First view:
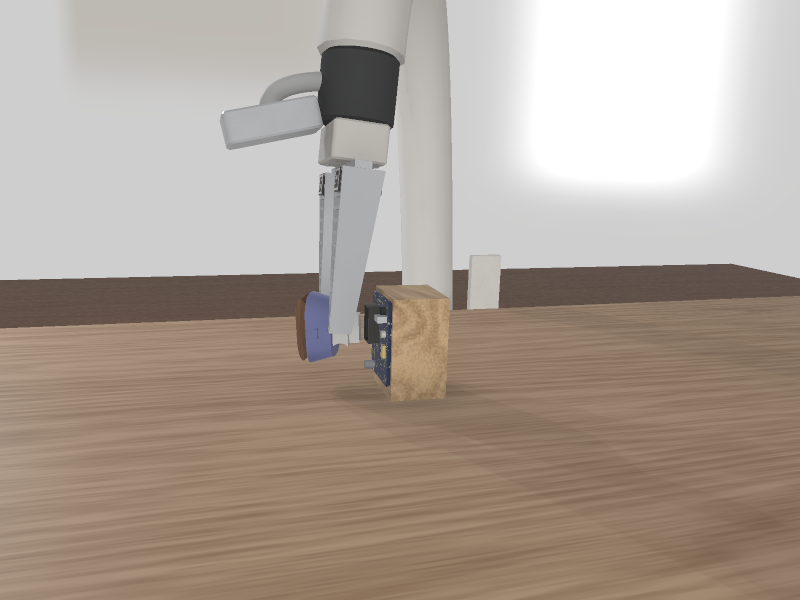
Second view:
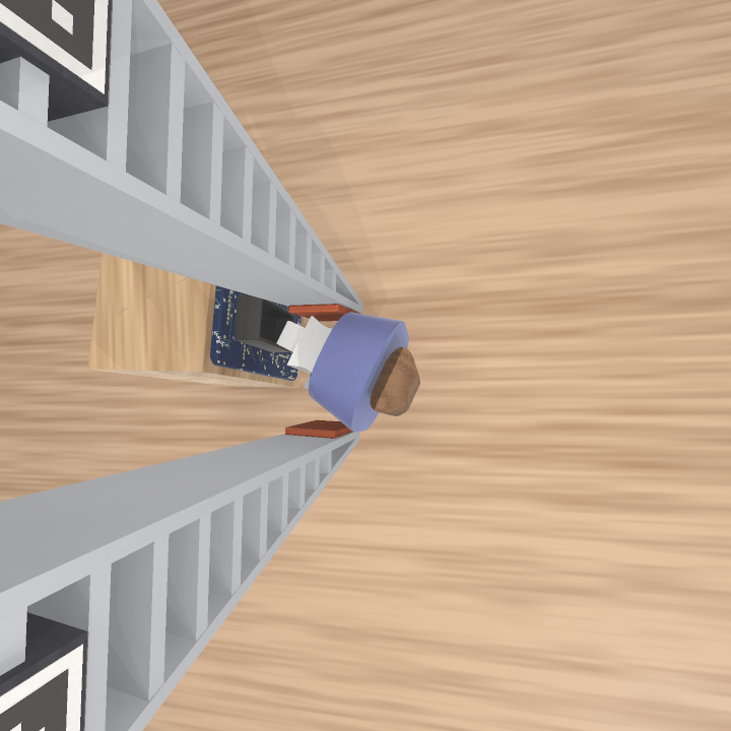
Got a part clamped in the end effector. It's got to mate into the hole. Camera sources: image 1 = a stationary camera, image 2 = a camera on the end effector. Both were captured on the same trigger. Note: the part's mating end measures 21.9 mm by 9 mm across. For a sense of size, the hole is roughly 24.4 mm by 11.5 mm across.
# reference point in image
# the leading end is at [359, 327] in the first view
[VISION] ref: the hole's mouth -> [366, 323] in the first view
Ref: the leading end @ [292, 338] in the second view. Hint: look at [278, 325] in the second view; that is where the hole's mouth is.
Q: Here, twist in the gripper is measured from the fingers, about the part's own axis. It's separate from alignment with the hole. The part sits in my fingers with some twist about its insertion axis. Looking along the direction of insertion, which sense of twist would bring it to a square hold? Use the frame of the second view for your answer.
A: Counterclockwise

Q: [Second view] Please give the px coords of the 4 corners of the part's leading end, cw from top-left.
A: [287, 320], [306, 334], [296, 353], [276, 343]

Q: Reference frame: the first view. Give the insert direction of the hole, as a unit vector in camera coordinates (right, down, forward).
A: [0.97, -0.02, 0.26]

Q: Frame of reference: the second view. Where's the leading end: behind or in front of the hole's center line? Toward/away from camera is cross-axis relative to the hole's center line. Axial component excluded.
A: behind

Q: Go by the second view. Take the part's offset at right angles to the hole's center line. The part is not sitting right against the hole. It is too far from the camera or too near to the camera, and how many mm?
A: Too far from the camera, by 3.2 mm.

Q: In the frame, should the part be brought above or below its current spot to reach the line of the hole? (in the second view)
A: Above

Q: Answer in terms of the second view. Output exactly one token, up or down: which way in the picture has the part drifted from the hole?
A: down

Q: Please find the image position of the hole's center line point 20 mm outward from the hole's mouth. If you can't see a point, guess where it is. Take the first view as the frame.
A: [340, 324]

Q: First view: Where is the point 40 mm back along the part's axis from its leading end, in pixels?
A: [308, 326]

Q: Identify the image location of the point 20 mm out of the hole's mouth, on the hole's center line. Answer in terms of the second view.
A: [331, 325]

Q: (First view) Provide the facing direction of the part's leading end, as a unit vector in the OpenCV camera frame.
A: [0.99, 0.01, -0.14]

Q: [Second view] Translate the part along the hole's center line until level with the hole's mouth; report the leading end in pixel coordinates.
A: [282, 338]

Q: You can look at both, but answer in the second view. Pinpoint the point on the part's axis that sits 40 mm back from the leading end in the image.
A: [390, 383]

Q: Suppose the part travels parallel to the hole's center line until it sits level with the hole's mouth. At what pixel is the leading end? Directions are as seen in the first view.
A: [364, 327]

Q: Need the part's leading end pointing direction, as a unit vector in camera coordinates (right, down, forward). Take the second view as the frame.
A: [-0.89, -0.41, 0.21]

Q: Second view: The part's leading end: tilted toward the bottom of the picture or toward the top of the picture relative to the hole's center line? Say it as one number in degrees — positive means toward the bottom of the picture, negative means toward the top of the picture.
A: -23.0

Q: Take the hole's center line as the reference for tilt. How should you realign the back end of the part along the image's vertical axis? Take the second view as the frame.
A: Tilt it up

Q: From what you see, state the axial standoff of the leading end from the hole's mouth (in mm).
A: 3.9 mm

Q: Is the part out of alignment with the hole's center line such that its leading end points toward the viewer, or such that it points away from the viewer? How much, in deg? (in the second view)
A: away, 2.1 degrees

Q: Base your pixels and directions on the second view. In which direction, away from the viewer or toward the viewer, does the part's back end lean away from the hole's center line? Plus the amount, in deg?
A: toward, 2.1 degrees

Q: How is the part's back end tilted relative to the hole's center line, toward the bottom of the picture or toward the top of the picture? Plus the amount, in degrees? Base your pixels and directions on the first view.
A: up, 3.0 degrees

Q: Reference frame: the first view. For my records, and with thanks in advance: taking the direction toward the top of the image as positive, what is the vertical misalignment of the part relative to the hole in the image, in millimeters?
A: -3.0 mm
